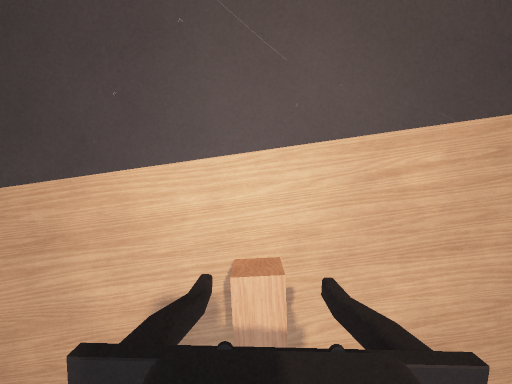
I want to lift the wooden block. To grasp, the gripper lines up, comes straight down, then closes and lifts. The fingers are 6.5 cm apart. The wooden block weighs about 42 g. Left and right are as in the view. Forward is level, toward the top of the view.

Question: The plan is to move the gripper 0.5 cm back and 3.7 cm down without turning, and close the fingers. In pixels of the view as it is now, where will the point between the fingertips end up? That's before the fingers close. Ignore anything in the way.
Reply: (264, 265)

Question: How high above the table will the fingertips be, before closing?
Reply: 1.1 cm

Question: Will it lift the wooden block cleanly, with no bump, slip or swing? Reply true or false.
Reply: true
